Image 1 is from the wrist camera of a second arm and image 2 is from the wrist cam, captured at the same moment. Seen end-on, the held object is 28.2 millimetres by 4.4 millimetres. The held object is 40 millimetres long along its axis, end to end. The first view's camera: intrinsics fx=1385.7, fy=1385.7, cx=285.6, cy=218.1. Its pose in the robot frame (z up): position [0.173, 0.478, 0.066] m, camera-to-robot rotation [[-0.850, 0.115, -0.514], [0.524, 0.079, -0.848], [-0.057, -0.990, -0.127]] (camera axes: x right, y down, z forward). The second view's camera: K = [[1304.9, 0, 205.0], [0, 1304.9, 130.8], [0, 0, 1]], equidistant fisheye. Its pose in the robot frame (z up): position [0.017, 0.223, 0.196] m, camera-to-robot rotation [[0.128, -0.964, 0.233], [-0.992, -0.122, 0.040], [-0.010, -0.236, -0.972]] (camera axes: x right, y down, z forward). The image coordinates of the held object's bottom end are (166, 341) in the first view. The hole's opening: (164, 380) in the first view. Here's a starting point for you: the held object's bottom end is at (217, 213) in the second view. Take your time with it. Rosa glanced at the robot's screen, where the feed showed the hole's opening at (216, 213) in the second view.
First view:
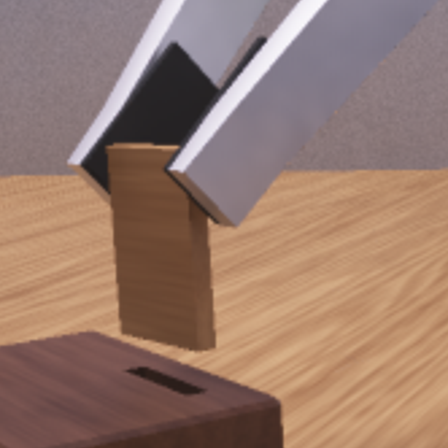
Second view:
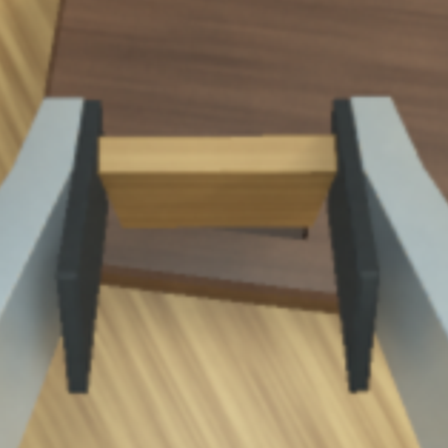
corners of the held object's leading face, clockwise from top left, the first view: (120, 334), (137, 330), (216, 348), (198, 352)
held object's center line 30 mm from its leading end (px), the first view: (156, 195)
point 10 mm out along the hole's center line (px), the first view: (161, 332)
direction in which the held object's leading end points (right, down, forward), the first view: [0.06, 0.99, 0.13]
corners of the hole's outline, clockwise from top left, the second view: (125, 185), (310, 208), (307, 240), (121, 217)
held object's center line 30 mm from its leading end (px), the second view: (217, 171)
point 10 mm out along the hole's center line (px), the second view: (215, 201)
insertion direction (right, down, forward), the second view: [0.01, 0.24, 0.97]
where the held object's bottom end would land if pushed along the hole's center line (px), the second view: (217, 222)
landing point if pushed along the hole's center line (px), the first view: (169, 378)
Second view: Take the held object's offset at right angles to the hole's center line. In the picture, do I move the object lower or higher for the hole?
Move it higher in the picture.
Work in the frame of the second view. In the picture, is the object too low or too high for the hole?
It's too low in the picture.
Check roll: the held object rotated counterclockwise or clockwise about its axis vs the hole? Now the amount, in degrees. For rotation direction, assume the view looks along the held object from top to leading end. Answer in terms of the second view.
counterclockwise, 8°
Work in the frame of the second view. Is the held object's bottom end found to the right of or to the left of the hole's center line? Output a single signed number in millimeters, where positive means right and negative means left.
+0.2
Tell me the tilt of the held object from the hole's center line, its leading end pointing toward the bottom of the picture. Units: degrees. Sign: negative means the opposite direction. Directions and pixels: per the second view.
0
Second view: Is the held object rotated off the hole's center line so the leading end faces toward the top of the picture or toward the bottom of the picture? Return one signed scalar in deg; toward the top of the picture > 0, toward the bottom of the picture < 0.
0
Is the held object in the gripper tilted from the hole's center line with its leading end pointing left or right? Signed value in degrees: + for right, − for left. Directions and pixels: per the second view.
0
